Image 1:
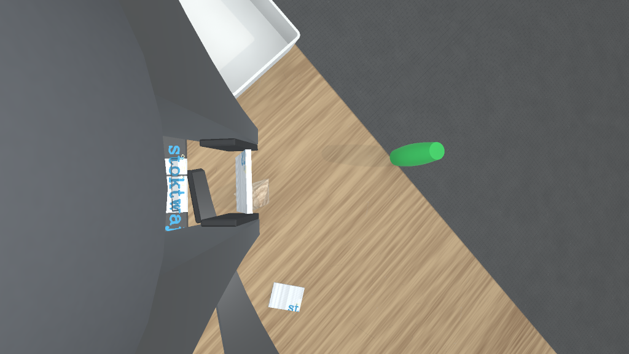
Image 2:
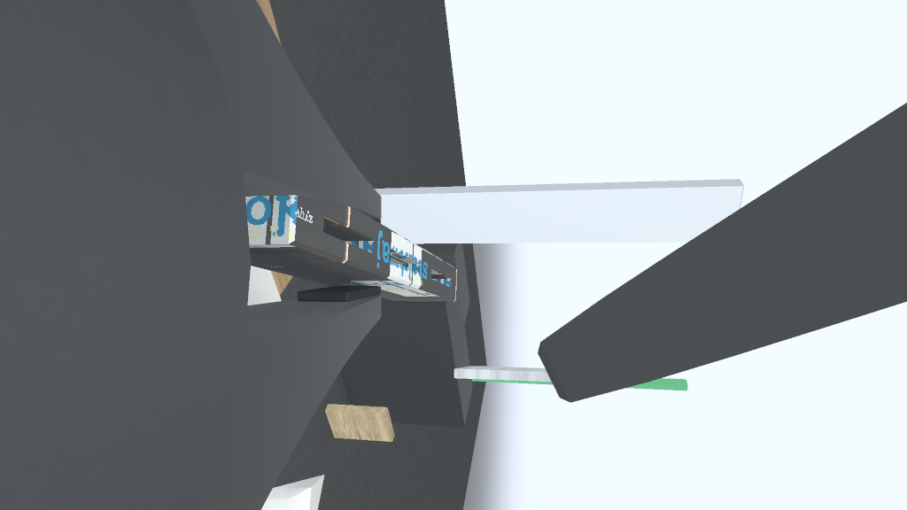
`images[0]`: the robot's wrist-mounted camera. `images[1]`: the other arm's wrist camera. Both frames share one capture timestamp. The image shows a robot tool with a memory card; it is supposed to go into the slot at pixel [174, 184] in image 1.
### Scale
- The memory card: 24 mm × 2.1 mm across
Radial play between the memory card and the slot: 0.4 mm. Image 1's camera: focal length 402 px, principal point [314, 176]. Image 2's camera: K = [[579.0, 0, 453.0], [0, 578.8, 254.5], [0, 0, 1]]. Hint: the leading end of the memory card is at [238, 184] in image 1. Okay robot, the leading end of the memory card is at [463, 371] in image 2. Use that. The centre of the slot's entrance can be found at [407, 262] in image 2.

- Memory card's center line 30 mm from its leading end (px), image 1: [248, 181]
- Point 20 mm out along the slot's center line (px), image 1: [173, 185]
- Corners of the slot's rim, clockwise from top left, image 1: [170, 158], [177, 158], [178, 211], [171, 211]
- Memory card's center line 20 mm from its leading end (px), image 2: [545, 374]
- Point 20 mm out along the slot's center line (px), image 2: [483, 261]
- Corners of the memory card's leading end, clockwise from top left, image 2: [453, 368], [471, 365], [471, 373], [453, 378]
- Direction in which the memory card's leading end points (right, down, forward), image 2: [-0.98, 0.01, 0.20]
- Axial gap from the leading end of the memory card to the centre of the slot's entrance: 15.5 mm
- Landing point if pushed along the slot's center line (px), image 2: [402, 369]
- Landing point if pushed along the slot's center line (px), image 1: [234, 184]
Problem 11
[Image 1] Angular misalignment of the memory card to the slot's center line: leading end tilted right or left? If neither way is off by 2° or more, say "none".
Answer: none
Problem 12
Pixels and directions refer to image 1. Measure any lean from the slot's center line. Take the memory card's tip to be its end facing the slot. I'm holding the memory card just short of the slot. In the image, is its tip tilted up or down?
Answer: Down
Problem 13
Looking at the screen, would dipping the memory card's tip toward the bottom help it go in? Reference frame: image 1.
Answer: No
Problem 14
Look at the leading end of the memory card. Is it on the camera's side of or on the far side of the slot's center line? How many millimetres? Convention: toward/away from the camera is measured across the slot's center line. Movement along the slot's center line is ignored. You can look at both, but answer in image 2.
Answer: Camera's side, 1.8 mm
